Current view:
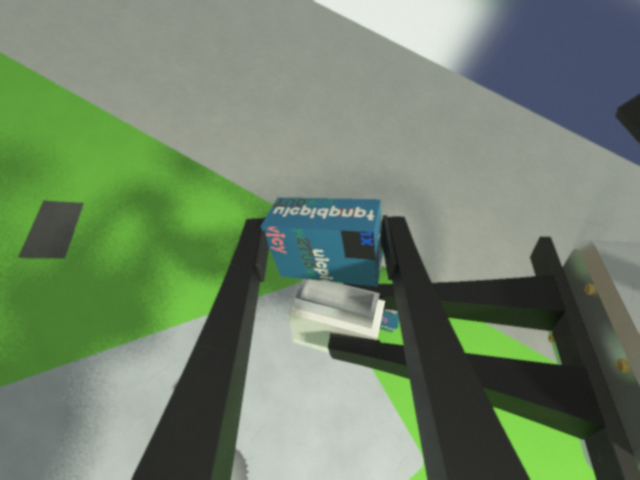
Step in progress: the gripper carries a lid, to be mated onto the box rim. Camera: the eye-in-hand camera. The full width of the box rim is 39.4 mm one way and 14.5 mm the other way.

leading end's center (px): [331, 265]
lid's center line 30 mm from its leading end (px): [320, 214]
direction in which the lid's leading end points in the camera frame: [0.17, 0.72, 0.67]
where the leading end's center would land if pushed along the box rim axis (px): [331, 291]

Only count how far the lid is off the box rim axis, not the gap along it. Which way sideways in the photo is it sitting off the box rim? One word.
left

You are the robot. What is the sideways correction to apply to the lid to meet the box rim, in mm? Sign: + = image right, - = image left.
+2.8 mm

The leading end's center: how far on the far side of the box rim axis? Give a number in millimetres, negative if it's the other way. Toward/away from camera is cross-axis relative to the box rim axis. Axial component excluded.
2.5

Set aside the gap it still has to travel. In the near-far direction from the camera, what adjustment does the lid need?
Move it nearer the camera.

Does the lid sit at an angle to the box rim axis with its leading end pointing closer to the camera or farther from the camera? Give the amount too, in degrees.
closer, 4°

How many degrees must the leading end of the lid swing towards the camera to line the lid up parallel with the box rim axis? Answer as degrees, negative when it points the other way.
-4

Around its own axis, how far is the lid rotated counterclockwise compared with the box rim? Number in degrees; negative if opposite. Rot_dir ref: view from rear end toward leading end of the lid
3

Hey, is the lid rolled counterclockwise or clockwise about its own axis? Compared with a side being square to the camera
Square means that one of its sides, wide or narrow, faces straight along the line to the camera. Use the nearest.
clockwise

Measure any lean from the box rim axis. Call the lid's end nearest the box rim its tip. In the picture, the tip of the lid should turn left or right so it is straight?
left

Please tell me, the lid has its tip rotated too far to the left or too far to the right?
Too far to the right.

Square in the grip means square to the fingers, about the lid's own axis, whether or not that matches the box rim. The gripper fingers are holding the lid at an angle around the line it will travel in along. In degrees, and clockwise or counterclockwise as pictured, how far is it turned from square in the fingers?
15 degrees, clockwise

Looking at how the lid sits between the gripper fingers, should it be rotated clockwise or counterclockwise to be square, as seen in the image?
Counterclockwise
